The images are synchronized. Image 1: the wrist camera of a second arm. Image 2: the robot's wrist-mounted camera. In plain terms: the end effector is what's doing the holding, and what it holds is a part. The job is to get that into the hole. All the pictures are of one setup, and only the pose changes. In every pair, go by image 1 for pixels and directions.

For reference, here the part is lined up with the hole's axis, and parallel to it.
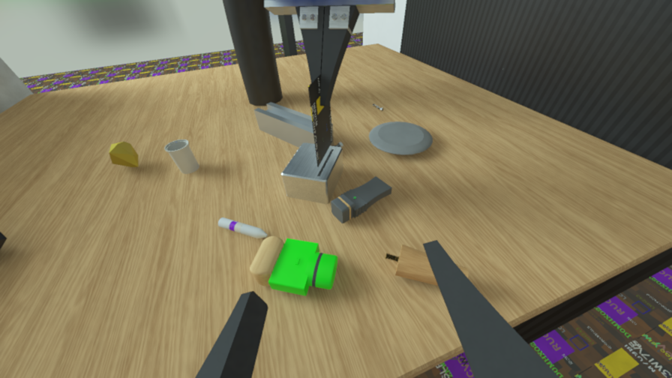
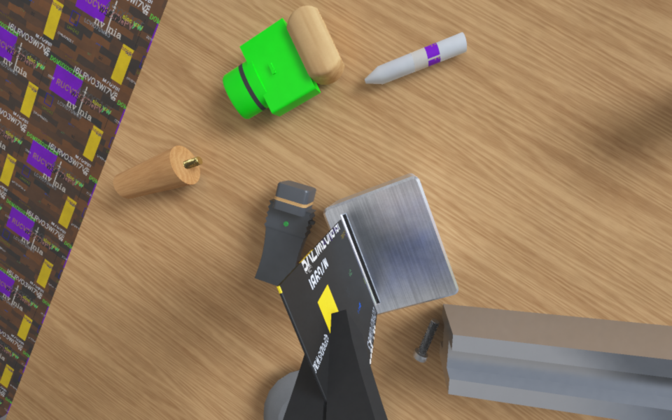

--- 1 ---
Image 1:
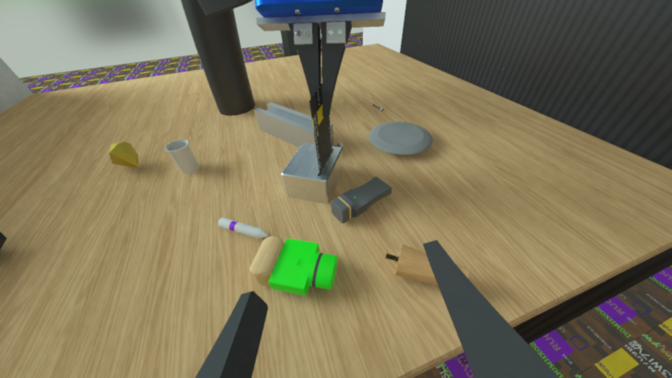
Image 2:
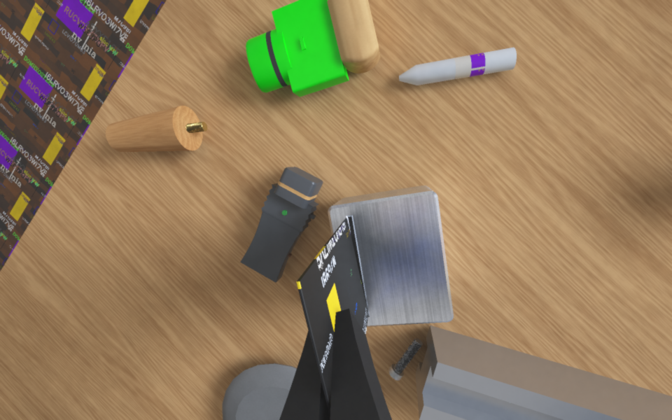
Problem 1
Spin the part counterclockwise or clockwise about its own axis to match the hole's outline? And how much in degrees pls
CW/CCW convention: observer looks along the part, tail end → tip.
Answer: Clockwise, 3°
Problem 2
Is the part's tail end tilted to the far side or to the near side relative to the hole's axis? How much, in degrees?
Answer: Far side, 1°
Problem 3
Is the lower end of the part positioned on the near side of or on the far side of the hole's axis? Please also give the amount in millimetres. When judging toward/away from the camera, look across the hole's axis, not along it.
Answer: Near side, 0.5 mm

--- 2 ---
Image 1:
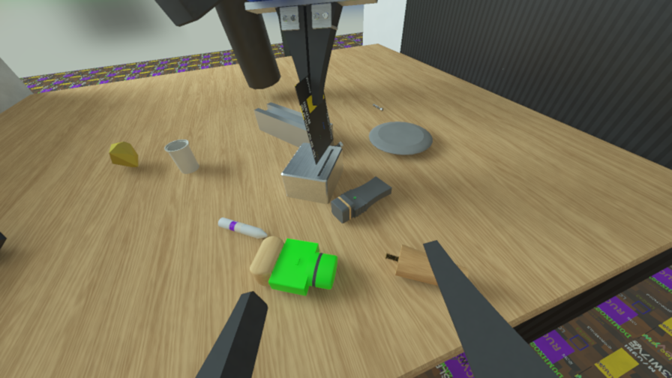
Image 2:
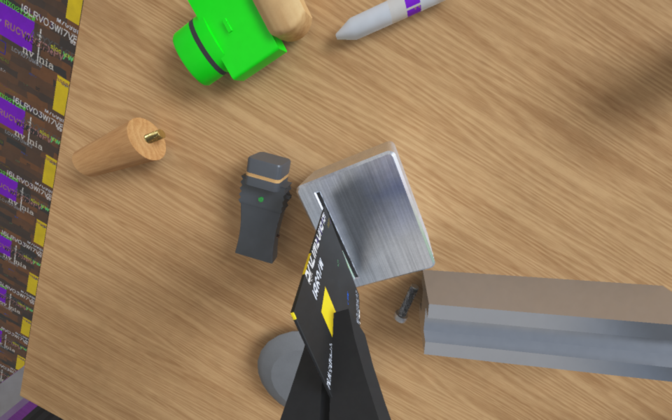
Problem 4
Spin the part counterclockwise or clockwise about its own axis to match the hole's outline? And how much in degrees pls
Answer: Counterclockwise, 4°
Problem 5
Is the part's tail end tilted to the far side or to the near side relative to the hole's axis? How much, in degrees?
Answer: Far side, 3°
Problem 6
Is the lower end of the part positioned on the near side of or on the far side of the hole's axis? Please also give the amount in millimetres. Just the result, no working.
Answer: Far side, 5.4 mm
